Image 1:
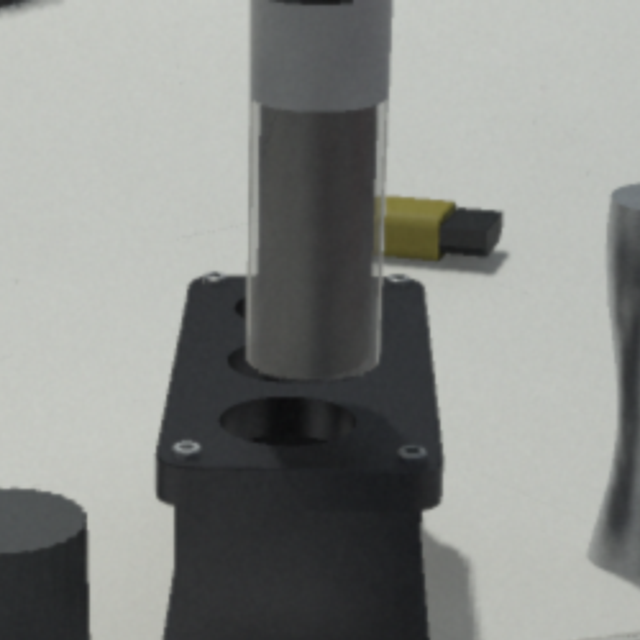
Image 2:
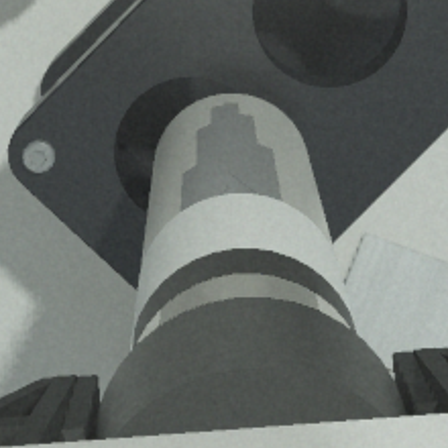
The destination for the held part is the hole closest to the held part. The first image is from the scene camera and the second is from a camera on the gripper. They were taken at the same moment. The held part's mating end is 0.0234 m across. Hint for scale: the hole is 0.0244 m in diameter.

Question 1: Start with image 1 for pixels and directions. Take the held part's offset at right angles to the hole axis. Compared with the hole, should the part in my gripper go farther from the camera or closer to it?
It should go closer to the camera.
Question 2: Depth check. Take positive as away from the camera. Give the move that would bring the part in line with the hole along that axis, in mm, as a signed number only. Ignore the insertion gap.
-4.5
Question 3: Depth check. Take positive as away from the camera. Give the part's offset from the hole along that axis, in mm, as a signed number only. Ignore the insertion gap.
+4.5
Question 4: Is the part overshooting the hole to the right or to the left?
right
